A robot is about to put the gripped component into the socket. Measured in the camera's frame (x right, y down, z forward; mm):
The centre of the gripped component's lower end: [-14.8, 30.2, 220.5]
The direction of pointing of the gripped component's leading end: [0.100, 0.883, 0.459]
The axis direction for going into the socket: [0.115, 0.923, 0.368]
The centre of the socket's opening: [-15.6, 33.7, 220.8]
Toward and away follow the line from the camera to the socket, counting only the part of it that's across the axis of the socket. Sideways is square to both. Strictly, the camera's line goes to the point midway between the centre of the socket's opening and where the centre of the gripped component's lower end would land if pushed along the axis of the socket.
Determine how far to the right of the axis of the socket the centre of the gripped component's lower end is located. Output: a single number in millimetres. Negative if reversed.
+1
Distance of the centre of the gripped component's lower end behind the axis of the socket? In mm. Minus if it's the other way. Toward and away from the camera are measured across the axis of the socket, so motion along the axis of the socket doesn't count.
+1
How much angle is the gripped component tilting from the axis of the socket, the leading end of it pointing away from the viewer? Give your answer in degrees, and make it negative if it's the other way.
+6
